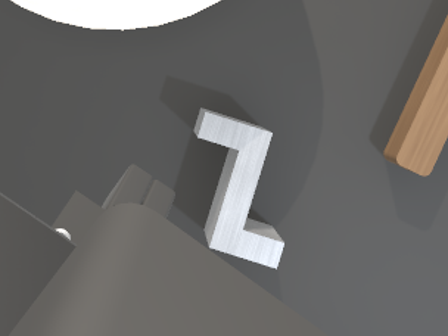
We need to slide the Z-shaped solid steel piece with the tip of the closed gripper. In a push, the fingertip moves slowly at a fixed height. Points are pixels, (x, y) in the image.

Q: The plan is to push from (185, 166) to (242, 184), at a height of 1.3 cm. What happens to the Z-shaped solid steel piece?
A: It slides along with almost no turn.
